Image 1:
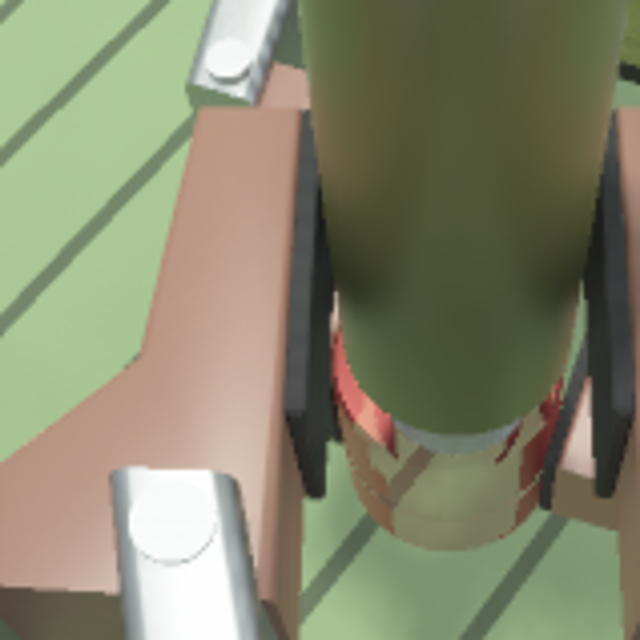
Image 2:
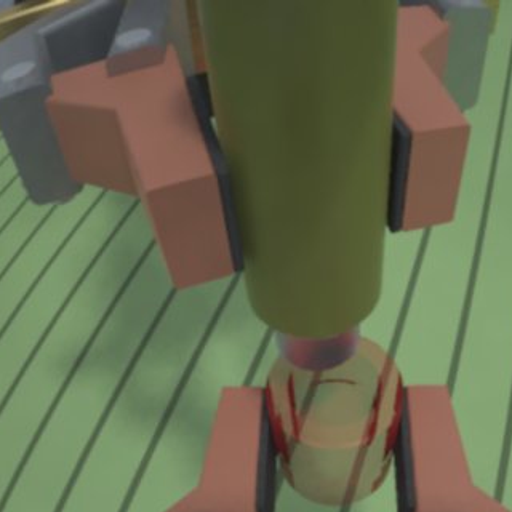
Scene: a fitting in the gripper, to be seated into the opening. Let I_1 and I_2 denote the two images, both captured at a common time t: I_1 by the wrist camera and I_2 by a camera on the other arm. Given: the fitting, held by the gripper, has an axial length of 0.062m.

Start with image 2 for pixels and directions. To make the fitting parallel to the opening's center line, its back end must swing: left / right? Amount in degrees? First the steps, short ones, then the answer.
Leading end at (317, 338)
30 mm back along its center line: (306, 162)
If it were straight, that would be at (310, 164)
The difference has a component of 3.7 px left
At about 9.72 px/mm, that's 3.7 / 9.72 = 0.4 mm
Its back end leans asin(0.4 / 30) = 1° that way, so its leading end points right
=> 1° right

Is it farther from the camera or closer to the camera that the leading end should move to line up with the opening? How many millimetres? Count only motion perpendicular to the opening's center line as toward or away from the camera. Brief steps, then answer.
Image 2: leading end at (317, 338), opening at (334, 385)
Image 1: leading end at (456, 388), opening at (448, 359)
Let g be the gap along the axis, d the offset away from image 2's camera, and s the offset to the right in image 2
s ≈ -2.2 mm
In image 2 it looks 6.6 mm out along the axis: 0.53 g + 0.84 d + 0.02 s = 6.6
In image 1 it looks -2.4 mm out along the axis: 0.42 g - 0.86 d + 0.28 s = -2.4
Solving: g = 5.2 mm, d = 4.6 mm
=> 4.6 mm closer
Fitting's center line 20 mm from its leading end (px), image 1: (457, 273)
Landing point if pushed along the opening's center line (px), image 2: (318, 359)
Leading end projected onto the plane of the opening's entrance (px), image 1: (456, 413)

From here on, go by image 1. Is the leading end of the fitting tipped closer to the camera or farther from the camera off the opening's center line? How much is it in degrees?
1° farther

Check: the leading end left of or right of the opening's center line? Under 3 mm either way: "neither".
neither

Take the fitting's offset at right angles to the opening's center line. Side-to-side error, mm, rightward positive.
0.6 mm
